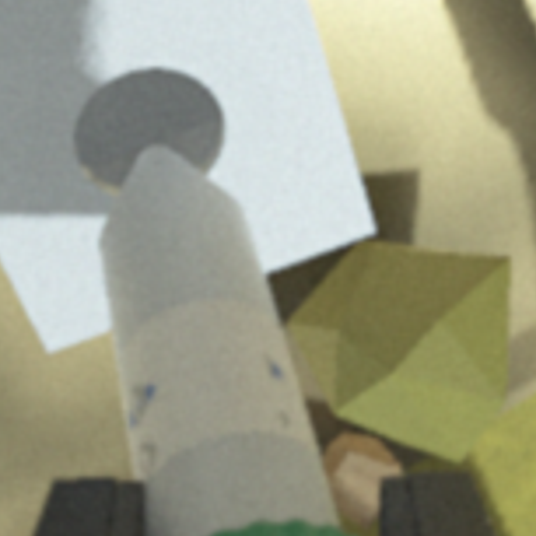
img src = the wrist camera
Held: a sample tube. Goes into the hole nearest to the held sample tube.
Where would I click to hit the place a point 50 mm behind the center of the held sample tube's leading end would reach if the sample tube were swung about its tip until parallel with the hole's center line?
(248, 459)
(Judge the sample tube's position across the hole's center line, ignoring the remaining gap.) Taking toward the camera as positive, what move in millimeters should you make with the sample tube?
2.9 mm
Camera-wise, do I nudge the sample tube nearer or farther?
nearer
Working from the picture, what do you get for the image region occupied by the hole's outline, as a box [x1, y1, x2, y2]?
[73, 67, 225, 201]
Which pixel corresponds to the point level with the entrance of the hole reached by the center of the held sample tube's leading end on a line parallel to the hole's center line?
(155, 158)
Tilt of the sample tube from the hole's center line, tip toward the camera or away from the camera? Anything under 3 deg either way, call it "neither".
toward
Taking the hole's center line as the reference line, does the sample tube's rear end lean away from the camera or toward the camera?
away
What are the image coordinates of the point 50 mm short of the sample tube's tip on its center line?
(234, 498)
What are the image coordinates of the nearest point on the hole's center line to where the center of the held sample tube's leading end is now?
(151, 138)
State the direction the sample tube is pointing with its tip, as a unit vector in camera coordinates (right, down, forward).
[-0.20, -0.64, 0.74]
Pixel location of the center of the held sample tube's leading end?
(156, 159)
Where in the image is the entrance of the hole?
(150, 136)
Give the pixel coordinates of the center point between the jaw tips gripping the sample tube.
(262, 530)
